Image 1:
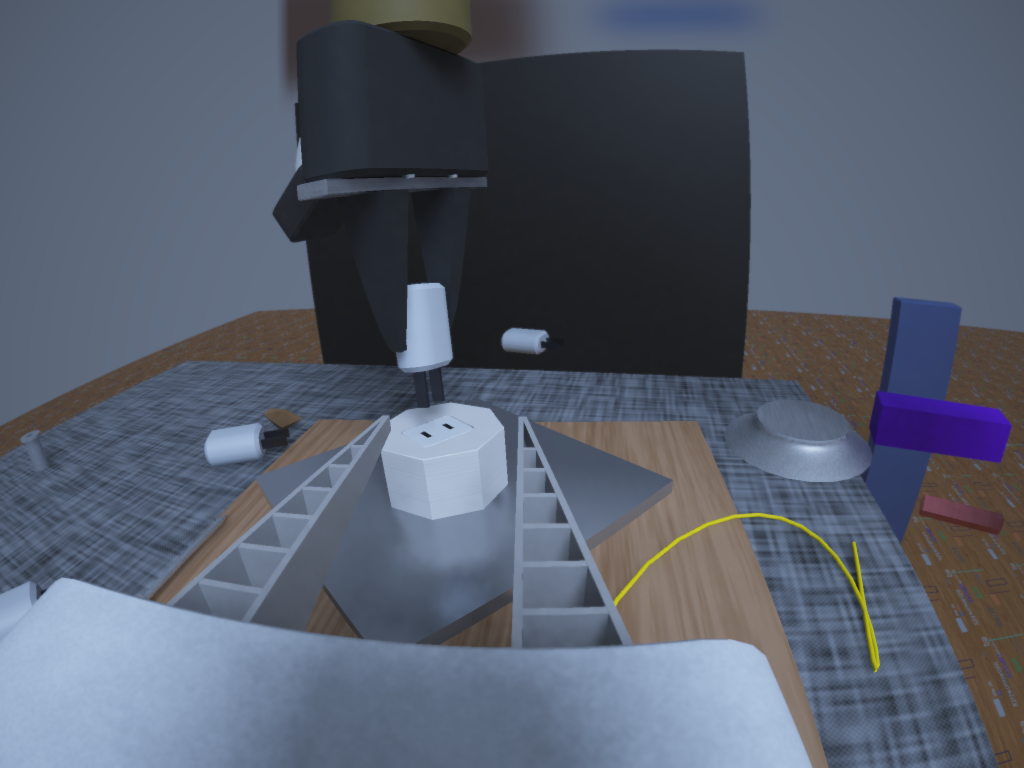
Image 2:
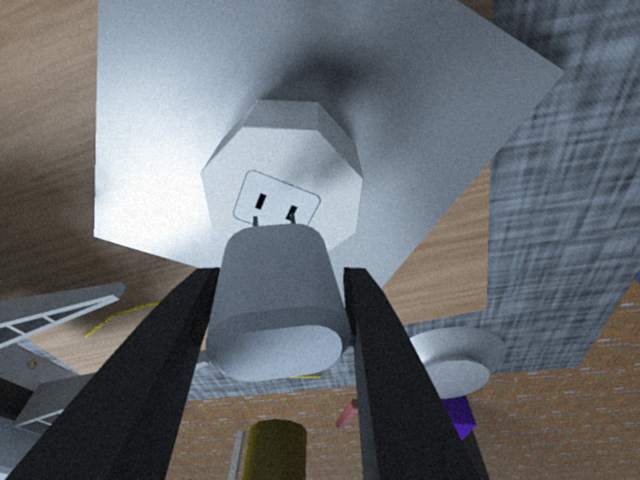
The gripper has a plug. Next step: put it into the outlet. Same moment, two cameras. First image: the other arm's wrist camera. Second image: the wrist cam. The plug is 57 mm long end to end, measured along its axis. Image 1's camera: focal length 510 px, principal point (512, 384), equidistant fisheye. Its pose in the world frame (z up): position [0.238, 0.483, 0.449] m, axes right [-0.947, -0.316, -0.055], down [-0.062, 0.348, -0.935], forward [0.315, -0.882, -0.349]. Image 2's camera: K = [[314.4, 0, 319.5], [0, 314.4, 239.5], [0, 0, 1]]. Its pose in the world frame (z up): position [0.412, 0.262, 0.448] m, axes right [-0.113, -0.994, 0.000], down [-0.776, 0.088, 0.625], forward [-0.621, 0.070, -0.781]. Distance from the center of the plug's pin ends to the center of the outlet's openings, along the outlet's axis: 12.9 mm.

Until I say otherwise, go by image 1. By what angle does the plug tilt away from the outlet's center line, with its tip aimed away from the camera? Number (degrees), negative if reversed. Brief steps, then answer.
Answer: If it were straight, the plug would be seen about 68° from end-on
It's seen about 79° from end-on
Its back end leans 79 - 68 = 11° away from the camera, so its tip points toward the camera
So: -11
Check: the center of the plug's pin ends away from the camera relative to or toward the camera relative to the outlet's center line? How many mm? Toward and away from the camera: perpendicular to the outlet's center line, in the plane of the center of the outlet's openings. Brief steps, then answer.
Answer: Image 1: tip at (431, 404), outlet at (437, 430)
Image 2: tip at (274, 222), outlet at (276, 207)
Let g be the gap along the axis, d the offset away from image 1's camera, and s the offset to the right in image 1
s ≈ -1.2 mm
In image 1 it looks 12.6 mm out along the axis: 0.91 g + 0.42 d = 12.6
In image 2 it looks 5.2 mm out along the axis: 0.55 g - 0.64 d + 0.53 s = 5.2
Solving: g = 12.9 mm, d = 2.0 mm
So: Away, 2.0 mm
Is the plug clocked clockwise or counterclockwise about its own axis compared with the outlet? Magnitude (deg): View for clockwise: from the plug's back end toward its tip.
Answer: Counterclockwise, 25 degrees
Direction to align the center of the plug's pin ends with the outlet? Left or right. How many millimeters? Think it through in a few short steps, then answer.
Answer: Tip at (431, 404), outlet at (437, 430)
Gap along the axis ≈ 12.9 mm
Pushed straight in, it lands at (434, 428)
Its miss has a component of 2.4 px left
Scale that way ≈ 2.05 px/mm
Offset = 2.4 / 2.05 = 1.2 mm
So: Right, 1.2 mm
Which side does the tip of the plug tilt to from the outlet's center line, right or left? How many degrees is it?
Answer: Right, 1 degree
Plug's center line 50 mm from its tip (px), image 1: (418, 299)
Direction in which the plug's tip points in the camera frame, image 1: [0.10, 0.98, 0.17]
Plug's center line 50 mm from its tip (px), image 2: (279, 328)
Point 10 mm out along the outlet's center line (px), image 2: (273, 222)
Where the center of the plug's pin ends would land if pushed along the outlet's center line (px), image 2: (278, 202)
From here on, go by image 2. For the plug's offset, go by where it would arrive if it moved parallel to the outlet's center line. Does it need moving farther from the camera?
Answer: Yes.
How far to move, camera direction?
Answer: 2.4 mm away from the camera.
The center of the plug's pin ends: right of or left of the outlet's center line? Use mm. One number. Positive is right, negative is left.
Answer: 0.5
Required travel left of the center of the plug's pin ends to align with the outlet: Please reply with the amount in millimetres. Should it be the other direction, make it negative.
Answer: 0.5
